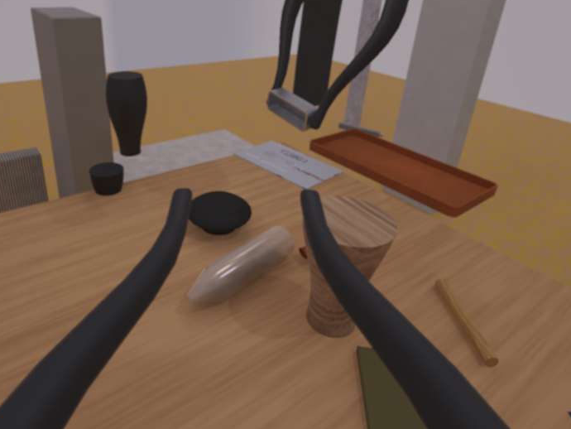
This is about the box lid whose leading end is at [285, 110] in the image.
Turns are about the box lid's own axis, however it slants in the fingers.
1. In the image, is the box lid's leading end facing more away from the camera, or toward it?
Toward
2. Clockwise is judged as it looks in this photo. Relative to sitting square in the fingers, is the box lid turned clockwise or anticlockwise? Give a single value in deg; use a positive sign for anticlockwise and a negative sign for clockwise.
-5
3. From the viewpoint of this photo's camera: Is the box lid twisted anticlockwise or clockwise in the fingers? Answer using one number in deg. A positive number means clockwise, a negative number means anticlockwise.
5
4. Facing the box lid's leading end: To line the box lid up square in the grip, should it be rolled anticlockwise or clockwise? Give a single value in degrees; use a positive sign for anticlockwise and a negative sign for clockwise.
5
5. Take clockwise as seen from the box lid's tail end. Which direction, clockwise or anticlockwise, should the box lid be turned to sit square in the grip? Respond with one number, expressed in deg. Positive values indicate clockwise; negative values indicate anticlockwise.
5
